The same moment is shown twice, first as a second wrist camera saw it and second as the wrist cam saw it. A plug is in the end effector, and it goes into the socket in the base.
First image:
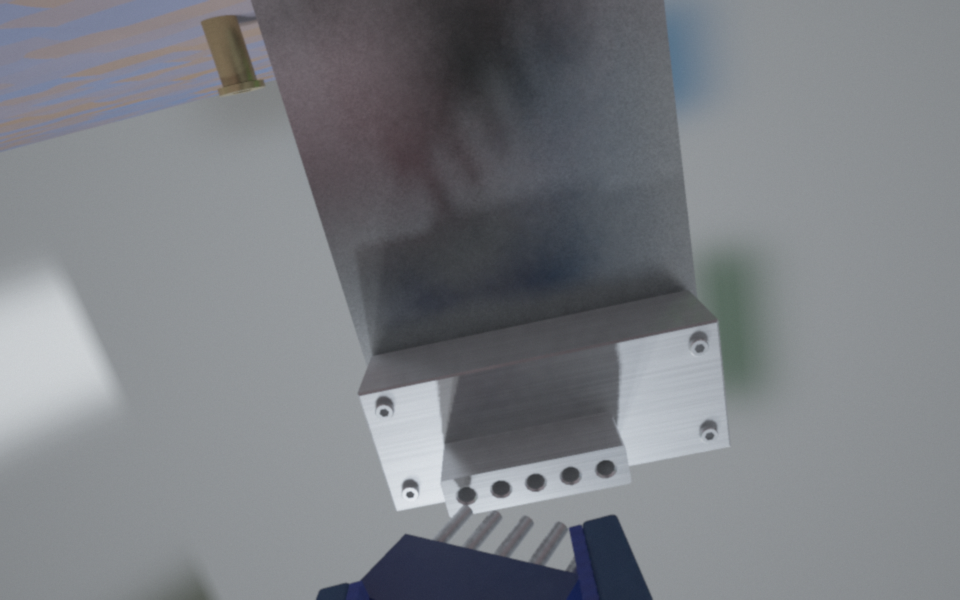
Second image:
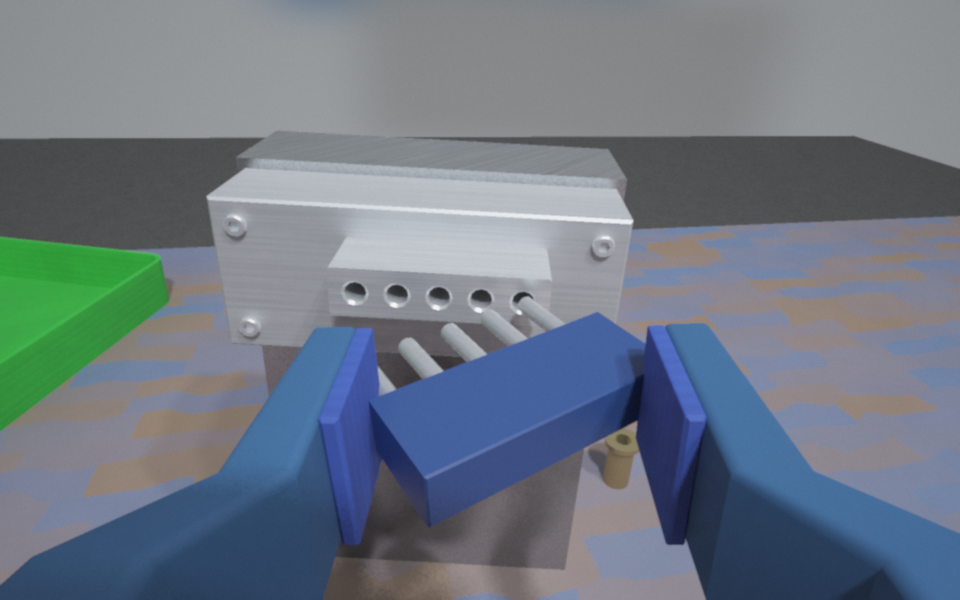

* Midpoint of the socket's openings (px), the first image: [535, 482]
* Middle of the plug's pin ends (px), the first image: [527, 521]
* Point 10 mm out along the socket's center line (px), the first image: [540, 511]
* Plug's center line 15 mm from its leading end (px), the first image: [488, 573]
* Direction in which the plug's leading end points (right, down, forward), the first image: [0.54, -0.37, 0.75]
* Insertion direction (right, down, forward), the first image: [-0.01, -0.33, 0.94]
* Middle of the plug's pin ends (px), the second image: [448, 331]
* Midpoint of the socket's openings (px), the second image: [438, 297]
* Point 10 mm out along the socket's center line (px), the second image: [433, 323]
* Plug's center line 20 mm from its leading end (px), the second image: [515, 394]
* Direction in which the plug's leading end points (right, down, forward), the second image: [-0.54, -0.43, 0.72]
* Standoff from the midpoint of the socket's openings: 12.3 mm
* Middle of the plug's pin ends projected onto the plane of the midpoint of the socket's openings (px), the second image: [454, 298]
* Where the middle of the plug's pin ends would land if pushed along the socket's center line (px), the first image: [523, 485]
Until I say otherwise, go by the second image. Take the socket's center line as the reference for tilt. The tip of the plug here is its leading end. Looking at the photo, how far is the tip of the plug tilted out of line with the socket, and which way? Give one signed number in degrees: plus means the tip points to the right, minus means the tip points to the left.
-34°
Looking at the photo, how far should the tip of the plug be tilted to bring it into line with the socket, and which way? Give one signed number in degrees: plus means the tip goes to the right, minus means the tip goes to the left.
34°
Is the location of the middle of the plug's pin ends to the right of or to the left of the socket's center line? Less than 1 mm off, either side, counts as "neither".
Right
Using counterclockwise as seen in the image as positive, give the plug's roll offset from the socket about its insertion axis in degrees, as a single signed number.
4
